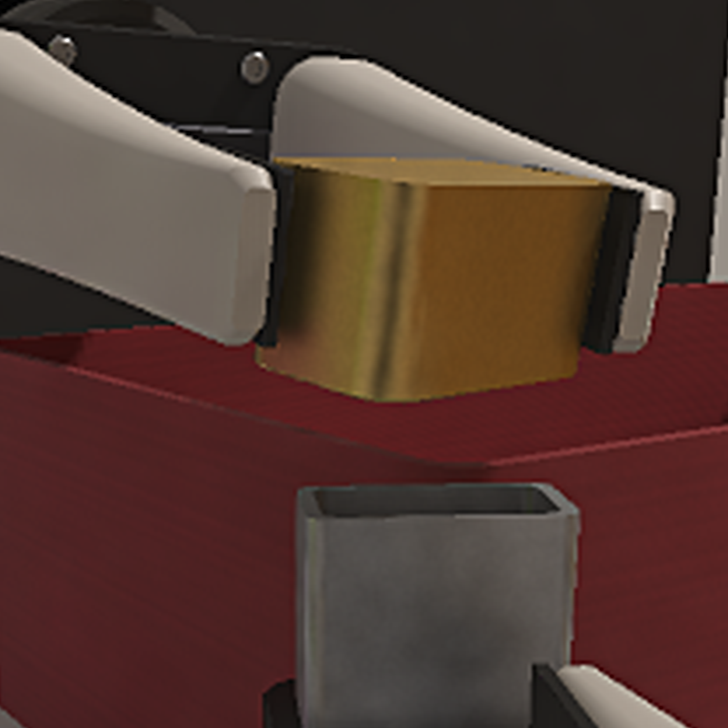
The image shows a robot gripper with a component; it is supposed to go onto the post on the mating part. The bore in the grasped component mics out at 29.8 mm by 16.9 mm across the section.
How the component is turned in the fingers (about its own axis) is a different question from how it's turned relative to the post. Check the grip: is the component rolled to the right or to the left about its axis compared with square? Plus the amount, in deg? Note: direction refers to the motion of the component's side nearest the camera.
24.3° right
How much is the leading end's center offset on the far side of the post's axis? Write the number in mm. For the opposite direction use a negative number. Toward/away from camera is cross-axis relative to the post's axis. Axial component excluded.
0.7
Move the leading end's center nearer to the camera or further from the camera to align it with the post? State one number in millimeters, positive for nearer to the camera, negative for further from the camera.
0.7
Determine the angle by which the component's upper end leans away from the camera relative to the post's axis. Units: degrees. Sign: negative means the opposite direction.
-4.1
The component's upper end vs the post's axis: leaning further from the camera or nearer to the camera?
Nearer
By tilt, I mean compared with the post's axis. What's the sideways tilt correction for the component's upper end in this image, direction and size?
Left, 6.4°
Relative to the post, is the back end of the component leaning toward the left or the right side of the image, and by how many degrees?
Toward the right side, 6.4 degrees
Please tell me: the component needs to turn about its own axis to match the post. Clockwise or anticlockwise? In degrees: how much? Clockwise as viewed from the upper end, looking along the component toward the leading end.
40.2° clockwise
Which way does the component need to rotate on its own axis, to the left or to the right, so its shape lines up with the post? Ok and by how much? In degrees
40.2° left
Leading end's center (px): x=417, y=367
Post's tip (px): x=433, y=500
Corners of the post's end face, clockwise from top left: x=295, y=486, x=547, y=482, x=585, y=515, x=306, y=520
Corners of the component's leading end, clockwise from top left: x=233, y=359, x=445, y=335, x=593, y=376, x=382, y=408
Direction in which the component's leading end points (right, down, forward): [-0.08, 0.92, 0.38]
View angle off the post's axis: 76.8°
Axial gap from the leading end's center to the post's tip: 14.1 mm
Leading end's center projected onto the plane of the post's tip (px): x=414, y=498
